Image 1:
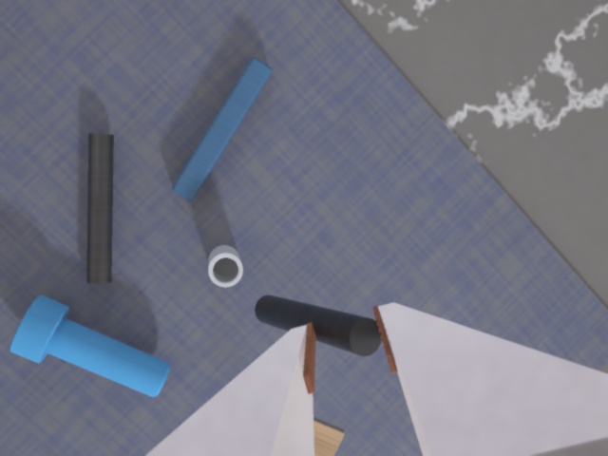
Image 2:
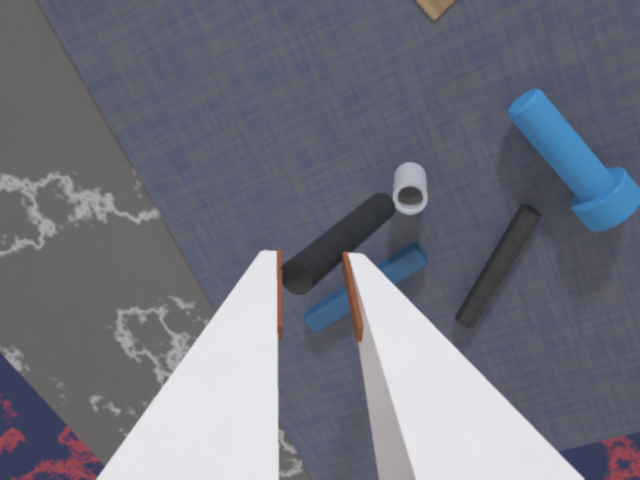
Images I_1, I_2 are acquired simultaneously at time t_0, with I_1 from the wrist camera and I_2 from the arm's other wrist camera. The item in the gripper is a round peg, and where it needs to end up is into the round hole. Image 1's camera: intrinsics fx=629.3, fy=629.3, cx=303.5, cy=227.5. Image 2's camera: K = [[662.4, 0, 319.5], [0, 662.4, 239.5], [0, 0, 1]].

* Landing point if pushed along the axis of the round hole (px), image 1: (259, 287)

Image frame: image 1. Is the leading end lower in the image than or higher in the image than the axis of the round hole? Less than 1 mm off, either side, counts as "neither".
Lower

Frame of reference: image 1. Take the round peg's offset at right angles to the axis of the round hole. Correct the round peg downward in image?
No
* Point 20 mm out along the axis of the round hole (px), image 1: (227, 279)
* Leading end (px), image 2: (381, 206)
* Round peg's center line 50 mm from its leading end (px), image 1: (345, 331)
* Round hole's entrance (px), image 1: (225, 270)

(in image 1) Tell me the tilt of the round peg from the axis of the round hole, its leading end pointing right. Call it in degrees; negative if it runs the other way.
-19

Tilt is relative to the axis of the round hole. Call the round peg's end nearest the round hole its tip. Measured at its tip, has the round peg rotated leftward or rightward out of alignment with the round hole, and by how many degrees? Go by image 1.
Leftward, 19°
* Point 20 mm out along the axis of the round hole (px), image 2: (410, 218)
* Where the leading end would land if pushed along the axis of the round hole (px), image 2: (385, 170)

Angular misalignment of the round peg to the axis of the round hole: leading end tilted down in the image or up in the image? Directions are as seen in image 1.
Down

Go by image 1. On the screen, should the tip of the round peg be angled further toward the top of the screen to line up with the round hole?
Yes
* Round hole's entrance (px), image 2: (410, 198)

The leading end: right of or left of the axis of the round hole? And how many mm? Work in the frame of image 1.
Right, 13.1 mm

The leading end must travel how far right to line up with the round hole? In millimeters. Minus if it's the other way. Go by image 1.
-13.1
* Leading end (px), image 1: (268, 309)

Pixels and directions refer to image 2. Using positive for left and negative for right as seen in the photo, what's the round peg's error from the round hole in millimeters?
+9.9 mm

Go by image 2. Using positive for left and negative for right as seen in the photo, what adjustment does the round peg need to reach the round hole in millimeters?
-9.9 mm
